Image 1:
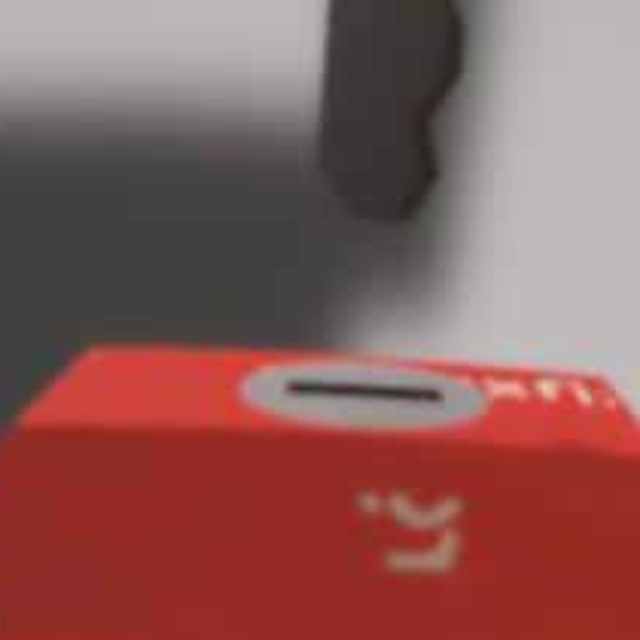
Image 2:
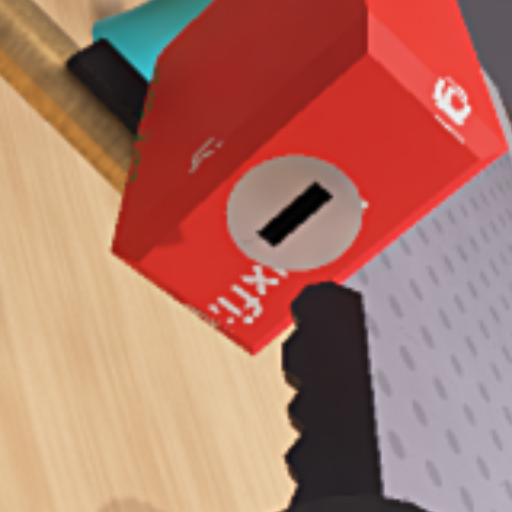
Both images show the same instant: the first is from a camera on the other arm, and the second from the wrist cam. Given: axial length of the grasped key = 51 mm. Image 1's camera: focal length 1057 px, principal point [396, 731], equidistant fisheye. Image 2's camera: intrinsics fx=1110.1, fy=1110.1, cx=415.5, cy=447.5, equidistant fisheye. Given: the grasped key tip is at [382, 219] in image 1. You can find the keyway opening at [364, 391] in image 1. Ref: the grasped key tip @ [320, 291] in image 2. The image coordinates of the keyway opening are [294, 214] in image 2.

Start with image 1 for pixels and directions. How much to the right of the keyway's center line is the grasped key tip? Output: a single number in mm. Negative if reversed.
+0.3
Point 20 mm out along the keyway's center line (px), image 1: [390, 46]
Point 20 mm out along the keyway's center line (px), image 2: [296, 329]
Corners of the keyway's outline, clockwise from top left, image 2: [255, 233], [315, 180], [334, 196], [274, 248]
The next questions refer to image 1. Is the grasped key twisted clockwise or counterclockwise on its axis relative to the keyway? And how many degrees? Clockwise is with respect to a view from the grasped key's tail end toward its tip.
35° clockwise
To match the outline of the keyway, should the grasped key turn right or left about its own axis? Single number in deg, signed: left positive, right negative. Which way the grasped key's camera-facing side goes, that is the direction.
-35
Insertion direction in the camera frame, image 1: [-0.07, 0.83, 0.55]
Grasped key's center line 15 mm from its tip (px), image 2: [325, 388]
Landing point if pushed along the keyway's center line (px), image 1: [370, 375]
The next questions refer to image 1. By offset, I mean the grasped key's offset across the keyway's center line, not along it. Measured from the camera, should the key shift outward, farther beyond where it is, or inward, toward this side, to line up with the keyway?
Inward
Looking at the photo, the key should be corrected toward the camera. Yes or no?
Yes
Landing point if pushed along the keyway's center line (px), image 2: [317, 238]
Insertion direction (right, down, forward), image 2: [-0.10, -0.69, 0.72]
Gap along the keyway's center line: 9.8 mm
